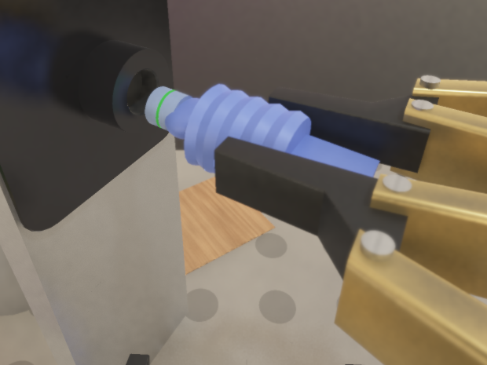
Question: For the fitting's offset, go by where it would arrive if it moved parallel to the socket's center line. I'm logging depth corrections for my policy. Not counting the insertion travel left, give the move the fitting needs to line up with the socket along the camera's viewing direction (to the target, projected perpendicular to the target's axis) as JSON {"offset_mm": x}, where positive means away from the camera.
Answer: {"offset_mm": -2.7}
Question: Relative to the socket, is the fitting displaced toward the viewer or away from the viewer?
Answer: Away from the viewer
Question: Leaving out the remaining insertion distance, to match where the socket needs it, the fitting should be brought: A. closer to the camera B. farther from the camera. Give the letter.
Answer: A
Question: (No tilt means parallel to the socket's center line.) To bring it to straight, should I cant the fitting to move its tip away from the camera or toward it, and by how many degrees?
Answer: Tip away from the camera, 2°
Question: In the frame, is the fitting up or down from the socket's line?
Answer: It's down from the line in the frame.
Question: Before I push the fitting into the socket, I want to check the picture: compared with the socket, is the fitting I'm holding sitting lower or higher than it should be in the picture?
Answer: lower
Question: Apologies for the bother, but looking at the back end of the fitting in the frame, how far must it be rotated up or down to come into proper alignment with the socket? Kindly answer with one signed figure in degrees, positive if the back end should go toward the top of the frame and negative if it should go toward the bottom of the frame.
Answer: +3°
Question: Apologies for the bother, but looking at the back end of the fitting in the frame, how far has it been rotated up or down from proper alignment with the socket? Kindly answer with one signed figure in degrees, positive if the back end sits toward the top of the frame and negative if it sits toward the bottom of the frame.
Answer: -3°
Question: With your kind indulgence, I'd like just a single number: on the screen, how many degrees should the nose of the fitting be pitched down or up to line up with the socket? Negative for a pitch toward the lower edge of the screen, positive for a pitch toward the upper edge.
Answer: -3°
